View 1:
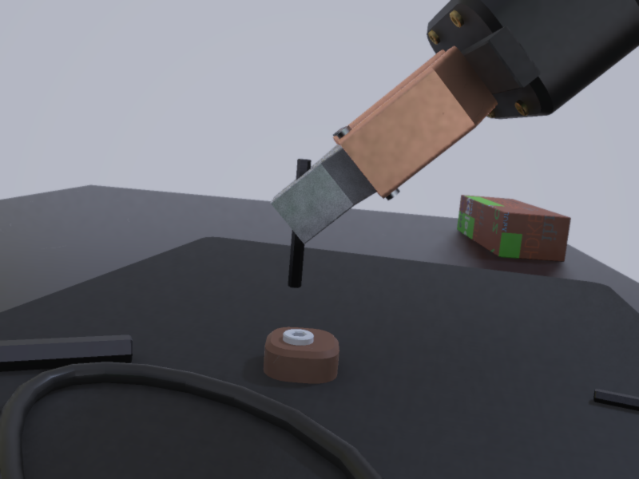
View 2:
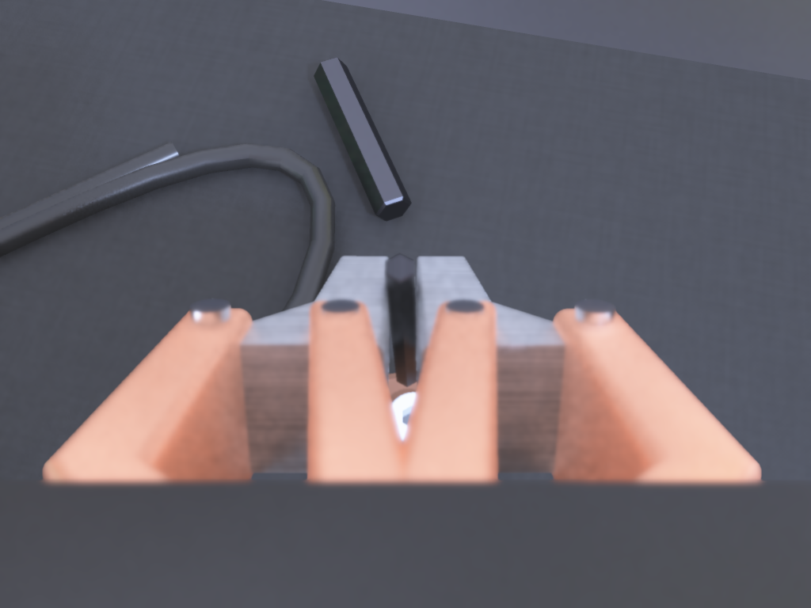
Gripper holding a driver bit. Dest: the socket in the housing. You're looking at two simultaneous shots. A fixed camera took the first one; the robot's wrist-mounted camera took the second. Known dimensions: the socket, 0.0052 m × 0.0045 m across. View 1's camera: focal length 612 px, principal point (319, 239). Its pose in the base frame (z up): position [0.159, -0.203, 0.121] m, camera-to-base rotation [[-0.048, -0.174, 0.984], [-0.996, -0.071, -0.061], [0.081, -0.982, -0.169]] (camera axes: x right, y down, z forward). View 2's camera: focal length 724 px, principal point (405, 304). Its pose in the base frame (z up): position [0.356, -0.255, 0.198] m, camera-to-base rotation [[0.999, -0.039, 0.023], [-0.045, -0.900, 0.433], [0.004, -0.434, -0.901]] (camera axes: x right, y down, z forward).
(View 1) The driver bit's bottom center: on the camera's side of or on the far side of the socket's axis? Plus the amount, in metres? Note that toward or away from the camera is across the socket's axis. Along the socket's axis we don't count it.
0.001 m to the camera's side
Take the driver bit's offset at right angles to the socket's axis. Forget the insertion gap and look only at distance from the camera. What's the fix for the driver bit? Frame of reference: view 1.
Move it away from the camera.
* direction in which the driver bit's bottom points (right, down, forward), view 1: [-0.08, 0.98, 0.20]
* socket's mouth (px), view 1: (298, 333)
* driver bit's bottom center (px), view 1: (294, 286)
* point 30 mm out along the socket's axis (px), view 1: (305, 247)
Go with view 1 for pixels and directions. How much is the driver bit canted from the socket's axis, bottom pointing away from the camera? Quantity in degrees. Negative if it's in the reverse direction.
2
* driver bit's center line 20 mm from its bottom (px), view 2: (404, 334)
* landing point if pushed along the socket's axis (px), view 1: (290, 334)
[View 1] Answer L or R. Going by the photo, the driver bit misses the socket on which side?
L
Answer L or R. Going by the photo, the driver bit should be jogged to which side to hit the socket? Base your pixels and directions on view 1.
R
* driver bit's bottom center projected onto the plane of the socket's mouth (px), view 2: (406, 403)
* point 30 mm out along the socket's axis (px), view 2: (415, 363)
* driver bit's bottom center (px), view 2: (407, 376)
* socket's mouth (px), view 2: (413, 415)
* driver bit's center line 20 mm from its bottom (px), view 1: (299, 228)
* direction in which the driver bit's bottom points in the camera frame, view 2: [0.03, 0.43, 0.90]
